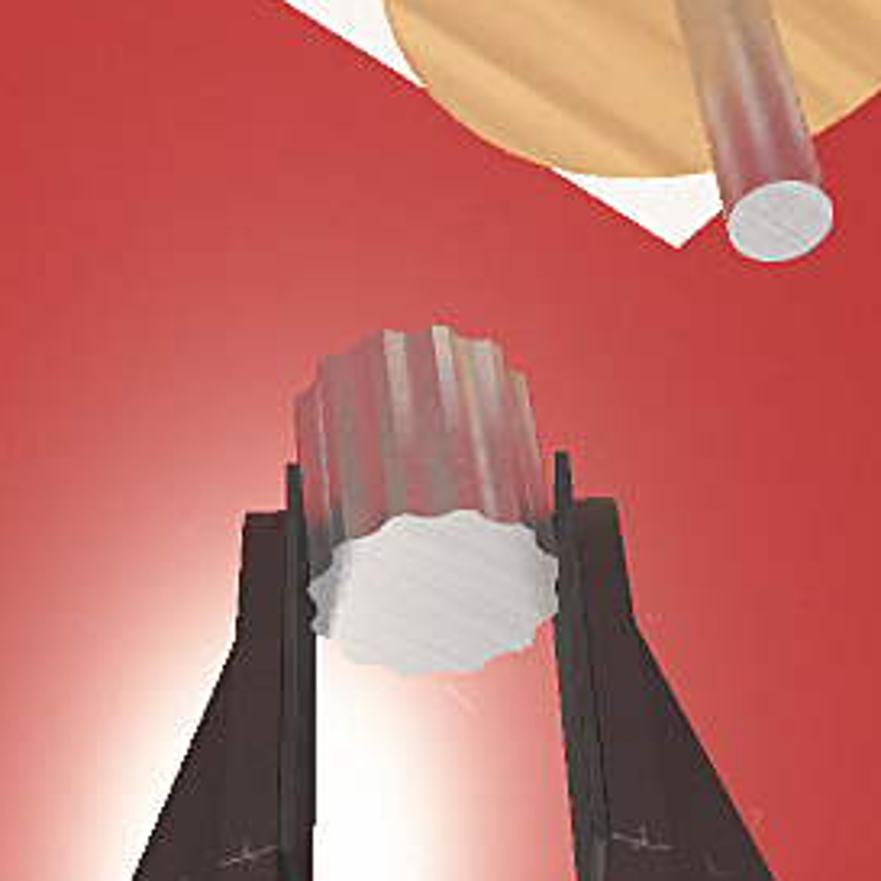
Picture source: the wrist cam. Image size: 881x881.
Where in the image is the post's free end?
(780, 221)
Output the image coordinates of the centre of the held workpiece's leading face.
(411, 412)
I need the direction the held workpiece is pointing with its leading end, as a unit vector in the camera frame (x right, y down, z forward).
[-0.06, -0.72, 0.69]
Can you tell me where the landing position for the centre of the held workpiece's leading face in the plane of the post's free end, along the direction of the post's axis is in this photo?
(411, 408)
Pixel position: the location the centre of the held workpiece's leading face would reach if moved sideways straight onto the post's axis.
(781, 226)
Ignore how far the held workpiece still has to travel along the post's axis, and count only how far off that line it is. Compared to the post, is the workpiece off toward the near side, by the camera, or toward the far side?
Toward the far side, 12.5 mm.
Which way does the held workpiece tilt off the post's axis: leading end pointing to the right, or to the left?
left
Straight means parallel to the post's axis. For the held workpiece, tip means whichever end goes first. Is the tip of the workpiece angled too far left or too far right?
Too far left
